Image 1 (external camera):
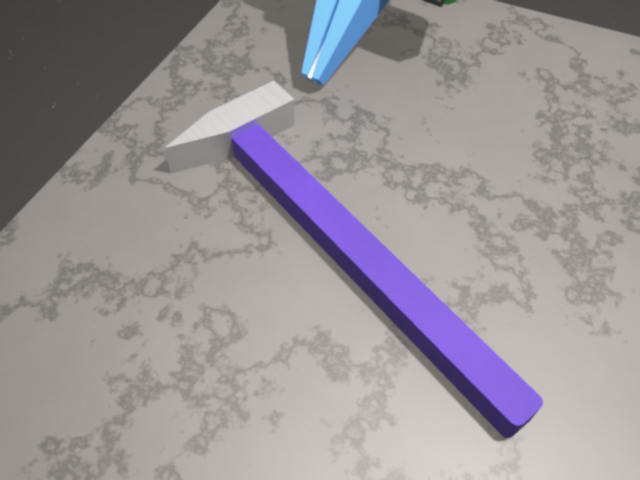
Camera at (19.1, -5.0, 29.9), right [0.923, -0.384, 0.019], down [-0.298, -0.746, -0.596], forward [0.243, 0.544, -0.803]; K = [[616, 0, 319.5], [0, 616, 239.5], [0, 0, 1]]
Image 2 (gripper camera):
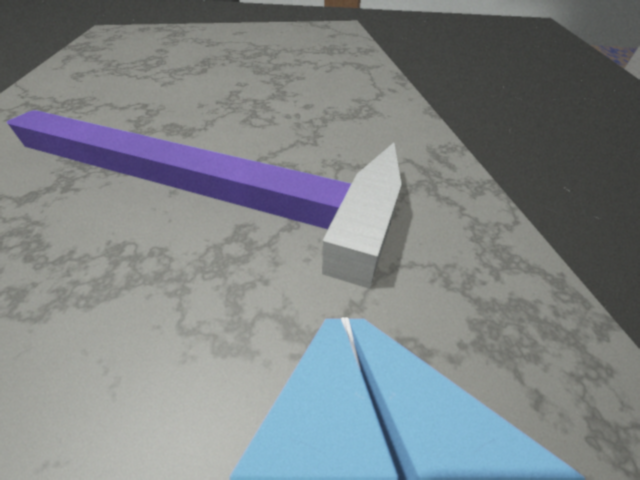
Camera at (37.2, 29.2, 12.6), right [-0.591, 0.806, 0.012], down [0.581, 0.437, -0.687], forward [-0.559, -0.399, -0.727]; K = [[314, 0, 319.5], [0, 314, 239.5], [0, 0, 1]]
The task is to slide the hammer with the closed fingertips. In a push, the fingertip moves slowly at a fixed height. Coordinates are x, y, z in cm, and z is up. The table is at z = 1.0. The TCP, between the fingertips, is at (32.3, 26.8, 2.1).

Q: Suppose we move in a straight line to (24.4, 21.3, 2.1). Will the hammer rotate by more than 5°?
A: Yes
